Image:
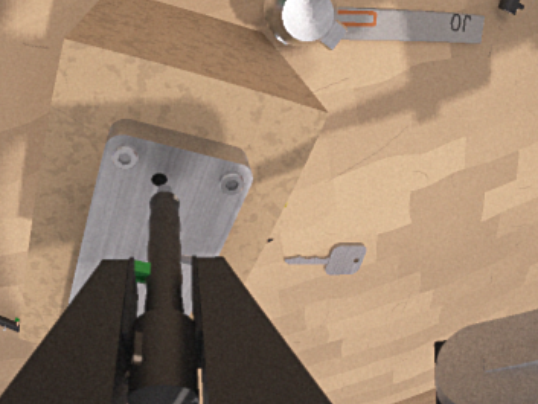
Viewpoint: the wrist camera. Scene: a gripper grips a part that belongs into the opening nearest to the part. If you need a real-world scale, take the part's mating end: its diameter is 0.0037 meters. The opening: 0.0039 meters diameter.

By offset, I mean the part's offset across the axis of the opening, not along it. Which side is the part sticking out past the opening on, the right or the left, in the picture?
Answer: right
